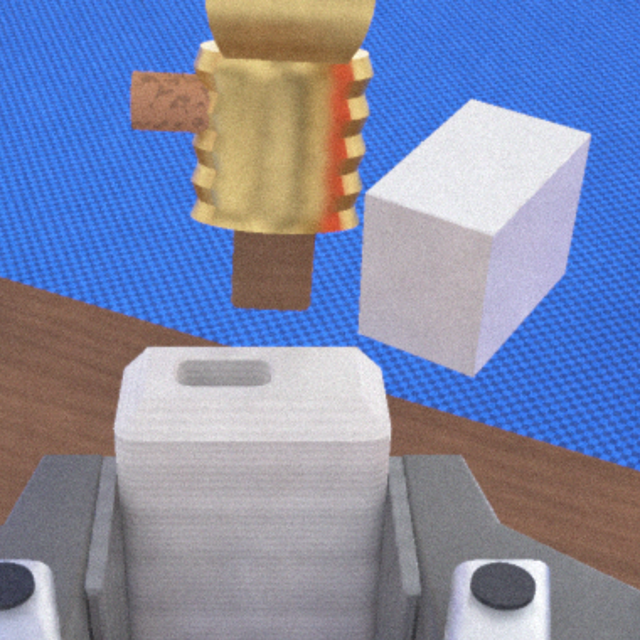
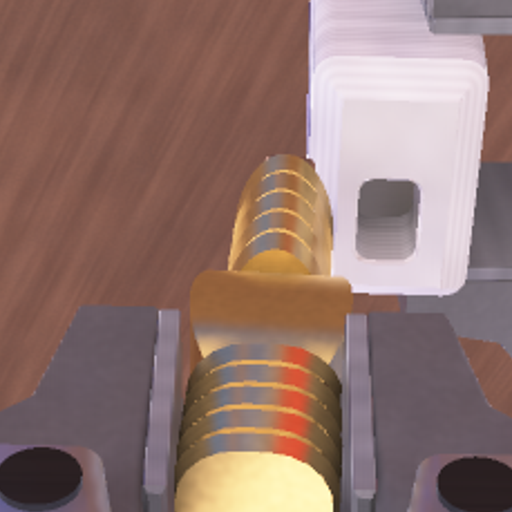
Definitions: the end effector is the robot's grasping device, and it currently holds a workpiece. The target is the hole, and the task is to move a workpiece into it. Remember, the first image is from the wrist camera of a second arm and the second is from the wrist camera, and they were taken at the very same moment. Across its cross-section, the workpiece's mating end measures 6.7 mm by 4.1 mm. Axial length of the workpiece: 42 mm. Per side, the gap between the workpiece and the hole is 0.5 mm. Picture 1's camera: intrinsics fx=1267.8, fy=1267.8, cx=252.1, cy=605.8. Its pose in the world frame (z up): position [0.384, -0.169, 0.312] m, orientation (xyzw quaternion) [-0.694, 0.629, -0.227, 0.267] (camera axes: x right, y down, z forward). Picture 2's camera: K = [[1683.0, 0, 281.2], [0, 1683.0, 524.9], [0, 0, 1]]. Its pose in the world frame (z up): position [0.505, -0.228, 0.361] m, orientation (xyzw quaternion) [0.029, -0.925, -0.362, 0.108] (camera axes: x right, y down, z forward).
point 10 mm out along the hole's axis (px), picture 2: [391, 291]
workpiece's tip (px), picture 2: [288, 192]

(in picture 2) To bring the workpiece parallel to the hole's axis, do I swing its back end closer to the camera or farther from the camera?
farther
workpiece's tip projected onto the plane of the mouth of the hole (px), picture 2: [289, 177]

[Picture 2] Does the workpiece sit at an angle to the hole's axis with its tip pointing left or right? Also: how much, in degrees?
1.8° right

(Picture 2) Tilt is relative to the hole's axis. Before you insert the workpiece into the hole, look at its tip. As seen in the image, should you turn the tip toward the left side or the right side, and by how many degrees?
The left side, 1.8 degrees
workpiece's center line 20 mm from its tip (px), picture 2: [274, 329]

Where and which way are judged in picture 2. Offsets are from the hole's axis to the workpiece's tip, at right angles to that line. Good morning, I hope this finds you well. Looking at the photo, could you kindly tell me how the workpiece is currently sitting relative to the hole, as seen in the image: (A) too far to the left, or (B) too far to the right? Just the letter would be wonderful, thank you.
A
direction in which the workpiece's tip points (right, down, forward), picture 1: [-0.05, 0.81, 0.58]
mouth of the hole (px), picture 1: [223, 370]

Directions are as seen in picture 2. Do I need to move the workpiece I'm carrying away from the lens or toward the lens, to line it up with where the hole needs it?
I need to move it away from the lens.

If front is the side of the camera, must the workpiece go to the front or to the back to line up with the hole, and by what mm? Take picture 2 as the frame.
To the back, 4.3 mm.
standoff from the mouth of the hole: 2.3 mm
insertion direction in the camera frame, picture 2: [0.02, -0.67, 0.74]
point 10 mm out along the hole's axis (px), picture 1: [221, 250]
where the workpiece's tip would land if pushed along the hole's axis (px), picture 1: [270, 326]
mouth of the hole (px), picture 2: [387, 222]
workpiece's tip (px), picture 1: [270, 301]
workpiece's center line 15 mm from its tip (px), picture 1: [280, 117]

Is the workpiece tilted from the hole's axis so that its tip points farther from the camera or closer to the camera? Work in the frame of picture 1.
closer

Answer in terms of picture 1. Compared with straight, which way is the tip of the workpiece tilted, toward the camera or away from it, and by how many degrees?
Toward the camera, 2.0°
